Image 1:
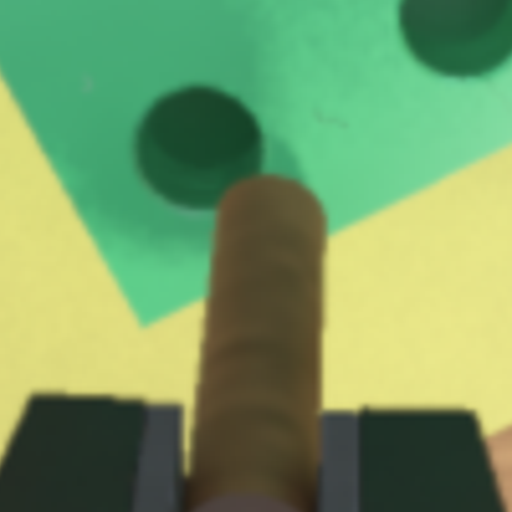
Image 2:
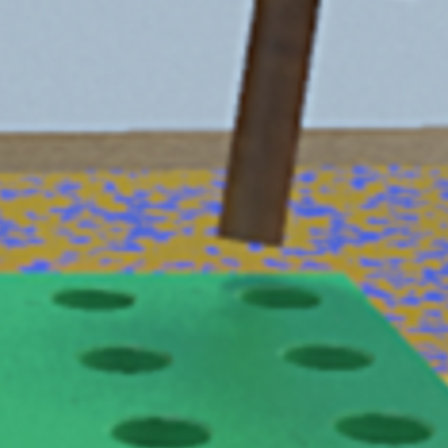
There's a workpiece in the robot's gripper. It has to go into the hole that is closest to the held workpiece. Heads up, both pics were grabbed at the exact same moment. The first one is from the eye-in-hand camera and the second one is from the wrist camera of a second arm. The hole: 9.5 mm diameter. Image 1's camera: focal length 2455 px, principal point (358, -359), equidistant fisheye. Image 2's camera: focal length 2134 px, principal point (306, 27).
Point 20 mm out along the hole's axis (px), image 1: (192, 226)
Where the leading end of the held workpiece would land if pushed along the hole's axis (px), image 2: (246, 282)
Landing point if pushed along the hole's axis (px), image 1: (270, 205)
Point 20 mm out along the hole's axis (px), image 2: (291, 127)
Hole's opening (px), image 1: (200, 150)
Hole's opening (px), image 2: (279, 296)
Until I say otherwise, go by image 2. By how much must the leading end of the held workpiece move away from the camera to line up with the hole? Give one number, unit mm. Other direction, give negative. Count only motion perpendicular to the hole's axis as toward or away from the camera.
-5.4
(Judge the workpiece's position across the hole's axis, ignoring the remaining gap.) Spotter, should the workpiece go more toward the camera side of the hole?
Yes
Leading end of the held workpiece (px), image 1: (271, 223)
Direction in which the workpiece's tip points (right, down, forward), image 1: [0.00, -0.28, 0.96]
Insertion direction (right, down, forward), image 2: [-0.07, 0.99, 0.15]
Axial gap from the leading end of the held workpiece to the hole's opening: 4.8 mm
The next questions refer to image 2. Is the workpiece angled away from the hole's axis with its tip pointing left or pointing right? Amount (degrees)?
Left, 5°
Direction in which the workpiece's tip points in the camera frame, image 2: [-0.16, 0.99, -0.07]
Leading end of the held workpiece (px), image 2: (249, 242)
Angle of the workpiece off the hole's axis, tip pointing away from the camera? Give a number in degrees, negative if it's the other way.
-12
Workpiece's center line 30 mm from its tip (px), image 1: (253, 460)
